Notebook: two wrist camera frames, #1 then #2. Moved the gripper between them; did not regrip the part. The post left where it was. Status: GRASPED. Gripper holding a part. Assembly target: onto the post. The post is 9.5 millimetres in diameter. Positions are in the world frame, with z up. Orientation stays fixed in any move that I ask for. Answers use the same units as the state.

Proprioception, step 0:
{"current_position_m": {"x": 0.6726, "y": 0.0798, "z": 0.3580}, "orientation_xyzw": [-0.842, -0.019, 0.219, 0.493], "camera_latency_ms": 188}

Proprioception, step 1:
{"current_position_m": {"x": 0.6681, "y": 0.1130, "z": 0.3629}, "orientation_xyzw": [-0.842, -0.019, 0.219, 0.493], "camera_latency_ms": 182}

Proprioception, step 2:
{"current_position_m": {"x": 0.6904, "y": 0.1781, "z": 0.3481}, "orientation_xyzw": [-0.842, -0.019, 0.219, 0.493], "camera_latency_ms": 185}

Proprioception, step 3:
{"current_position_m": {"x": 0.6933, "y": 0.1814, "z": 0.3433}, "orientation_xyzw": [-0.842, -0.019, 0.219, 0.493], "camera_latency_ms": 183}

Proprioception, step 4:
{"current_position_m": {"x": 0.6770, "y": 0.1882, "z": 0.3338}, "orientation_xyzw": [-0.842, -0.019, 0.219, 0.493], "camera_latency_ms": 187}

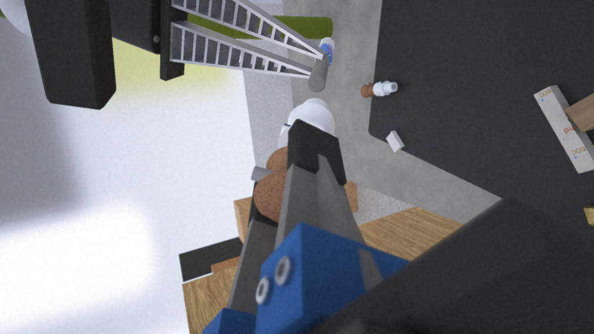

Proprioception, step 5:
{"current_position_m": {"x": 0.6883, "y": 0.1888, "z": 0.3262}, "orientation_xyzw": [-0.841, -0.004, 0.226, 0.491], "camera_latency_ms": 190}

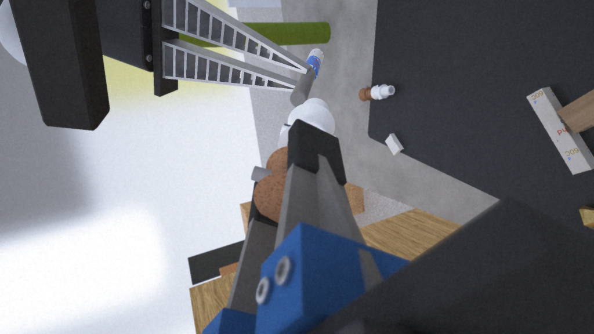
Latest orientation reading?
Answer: [-0.841, -0.004, 0.226, 0.491]
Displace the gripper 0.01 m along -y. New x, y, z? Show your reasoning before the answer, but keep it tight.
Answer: Now at {"x": 0.6883, "y": 0.1888, "z": 0.3262}
Move by {"x": 0.0000, "y": -0.0100, "z": 0.0000}
x: 0.6883 + 0.0000 = 0.6883
y: 0.1888 - 0.0100 = 0.1788
z: 0.3262 + 0.0000 = 0.3262
So: {"x": 0.6883, "y": 0.1788, "z": 0.3262}
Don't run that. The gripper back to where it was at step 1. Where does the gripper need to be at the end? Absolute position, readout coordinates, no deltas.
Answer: {"x": 0.6681, "y": 0.1130, "z": 0.3629}
